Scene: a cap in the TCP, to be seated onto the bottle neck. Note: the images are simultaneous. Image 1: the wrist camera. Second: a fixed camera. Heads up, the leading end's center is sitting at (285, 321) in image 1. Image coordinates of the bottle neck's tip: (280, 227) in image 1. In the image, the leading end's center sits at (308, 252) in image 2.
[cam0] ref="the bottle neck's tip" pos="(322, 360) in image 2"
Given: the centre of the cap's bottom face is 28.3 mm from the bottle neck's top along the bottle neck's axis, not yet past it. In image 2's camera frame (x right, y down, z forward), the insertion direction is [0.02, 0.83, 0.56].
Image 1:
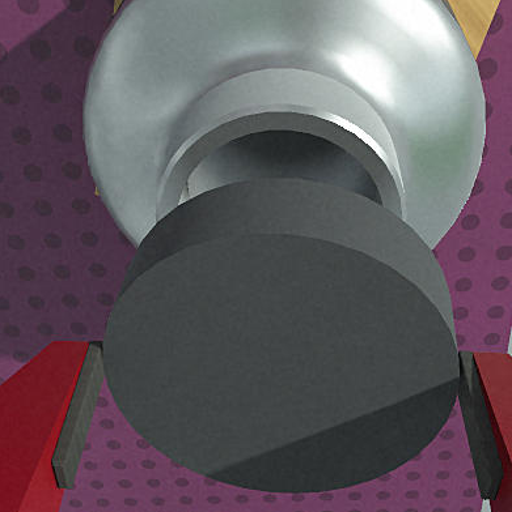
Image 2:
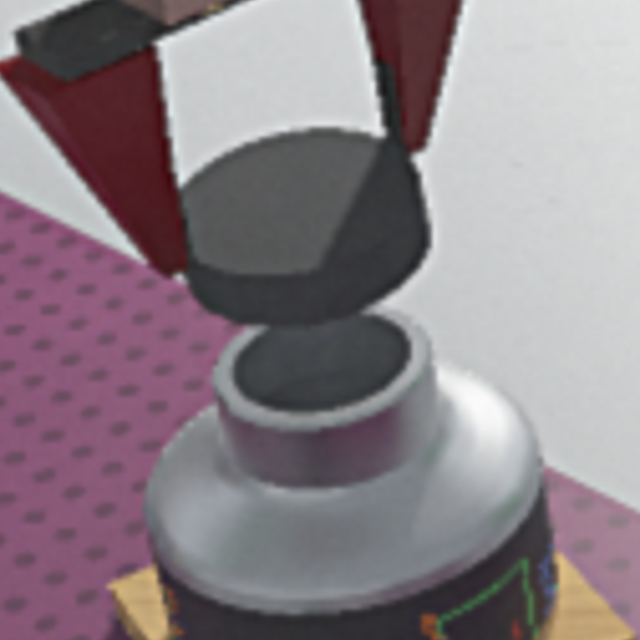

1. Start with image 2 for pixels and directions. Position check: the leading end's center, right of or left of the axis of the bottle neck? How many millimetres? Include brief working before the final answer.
Leading end at (308, 252), bottle neck at (322, 360)
Gap along the axis ≈ 28.3 mm
Pushed straight on, it lands at (328, 358)
Its miss has a component of 6.9 px right
Scale that way ≈ 4.65 px/mm
Offset = 6.9 / 4.65 = 1.5 mm
Answer: Right, 1.5 mm

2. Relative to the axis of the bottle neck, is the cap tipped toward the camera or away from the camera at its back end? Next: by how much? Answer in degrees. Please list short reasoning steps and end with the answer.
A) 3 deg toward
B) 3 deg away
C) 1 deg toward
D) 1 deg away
If it were straight, the cap would be seen about 58° from end-on
It's seen about 55° from end-on
Its back end leans 58 - 55 = 3° toward the camera, so its leading end points away from the camera
Answer: A

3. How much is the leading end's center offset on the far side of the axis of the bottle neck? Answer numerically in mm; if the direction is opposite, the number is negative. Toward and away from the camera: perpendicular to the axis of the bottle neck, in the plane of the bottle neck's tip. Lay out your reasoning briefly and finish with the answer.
Image 2: leading end at (308, 252), bottle neck at (322, 360)
Image 1: leading end at (285, 321), bottle neck at (280, 227)
Let g be the gap along the axis, d the offset away from image 2's camera, and s the offset to the right in image 2
s ≈ 1.5 mm
In image 2 it looks 23.4 mm out along the axis: 0.83 g + 0.56 d = 23.4
In image 1 it looks 15.3 mm out along the axis: 0.52 g - 0.74 d + 0.43 s = 15.3
Solving: g = 28.2 mm, d = 0.0 mm
Answer: 0.0

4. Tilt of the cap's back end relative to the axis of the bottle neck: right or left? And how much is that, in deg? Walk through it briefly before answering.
Leading end at (308, 252)
10 mm back along its center line: (300, 215)
If it were straight, that would be at (301, 213)
The difference has a component of 1.9 px left
At about 4.81 px/mm, that's 1.9 / 4.81 = 0.4 mm
Its back end leans asin(0.4 / 10) = 2° that way, so its leading end points right
Answer: Left, 2 deg
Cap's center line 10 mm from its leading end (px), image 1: (281, 362)
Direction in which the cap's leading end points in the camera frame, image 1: [0.08, -0.66, 0.75]
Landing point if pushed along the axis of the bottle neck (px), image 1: (287, 230)
